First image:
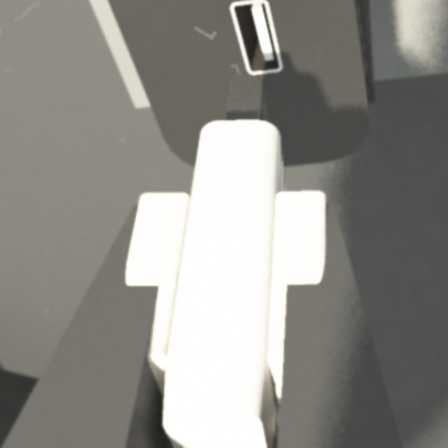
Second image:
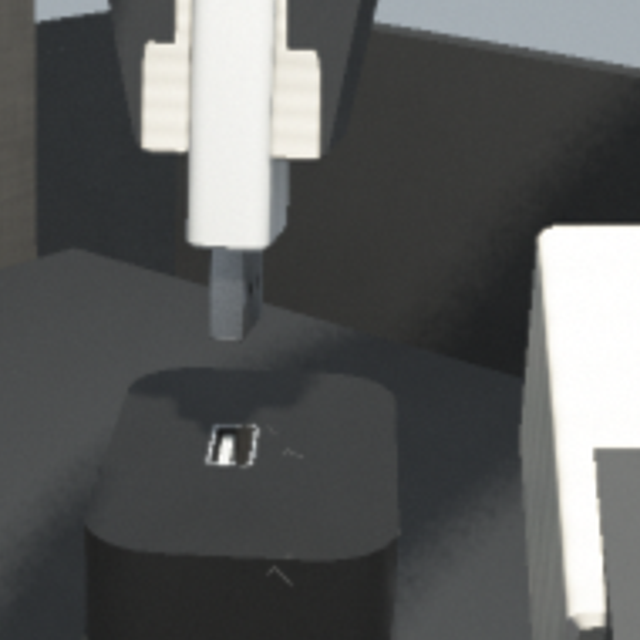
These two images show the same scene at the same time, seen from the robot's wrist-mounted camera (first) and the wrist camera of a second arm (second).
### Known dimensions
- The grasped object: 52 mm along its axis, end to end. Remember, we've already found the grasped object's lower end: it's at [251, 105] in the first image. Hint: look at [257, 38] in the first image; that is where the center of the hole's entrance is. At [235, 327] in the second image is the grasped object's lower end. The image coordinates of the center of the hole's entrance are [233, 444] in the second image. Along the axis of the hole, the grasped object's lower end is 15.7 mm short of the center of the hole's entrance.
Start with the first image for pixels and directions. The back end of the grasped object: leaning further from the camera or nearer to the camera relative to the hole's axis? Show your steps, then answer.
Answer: If it were straight, the grasped object would be seen about 39° from end-on
It's seen about 42° from end-on
Its back end leans 42 - 39 = 3° further from the camera, so its tip points nearer to the camera
Final answer: Further
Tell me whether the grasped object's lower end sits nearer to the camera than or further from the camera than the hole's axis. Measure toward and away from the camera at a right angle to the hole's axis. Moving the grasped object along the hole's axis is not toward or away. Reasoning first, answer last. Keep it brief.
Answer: The first image: tip at [251, 105], hole at [257, 38]
The second image: tip at [235, 327], hole at [233, 444]
Let g be the gap along the axis, d the offset away from the first image's camera, and s the offset to the right in the first image
s ≈ 0.3 mm
In the first image it looks 9.6 mm out along the axis: 0.56 g + 0.83 d = 9.6
In the second image it looks 14.9 mm out along the axis: 0.92 g + 0.36 d + 0.15 s = 14.9
Solving: g = 15.8 mm, d = 0.9 mm
Final answer: Further
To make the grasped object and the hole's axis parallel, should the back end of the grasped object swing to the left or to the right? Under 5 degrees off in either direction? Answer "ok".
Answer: ok
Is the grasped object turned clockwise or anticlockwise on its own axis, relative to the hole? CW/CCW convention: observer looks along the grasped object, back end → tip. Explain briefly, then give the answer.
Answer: Across its tip, its midline runs from [235, 105] to [266, 105]
Matched to the hole, that would run from [236, 107] to [266, 104]
So it's rolled about 8° clockwise
Final answer: Clockwise
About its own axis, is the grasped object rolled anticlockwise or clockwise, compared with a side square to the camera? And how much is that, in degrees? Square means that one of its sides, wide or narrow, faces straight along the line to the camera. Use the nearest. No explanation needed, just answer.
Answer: Anticlockwise, 9 degrees
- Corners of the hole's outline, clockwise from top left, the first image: [232, 5], [264, 1], [280, 69], [250, 72]
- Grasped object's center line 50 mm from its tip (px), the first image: [220, 431]
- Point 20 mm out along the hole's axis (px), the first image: [247, 119]
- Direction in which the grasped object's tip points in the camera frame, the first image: [-0.01, -0.77, 0.63]
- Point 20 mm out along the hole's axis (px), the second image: [236, 298]
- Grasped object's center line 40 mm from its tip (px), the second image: [244, 13]
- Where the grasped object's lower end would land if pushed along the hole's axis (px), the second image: [233, 441]
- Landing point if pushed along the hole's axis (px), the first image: [258, 43]
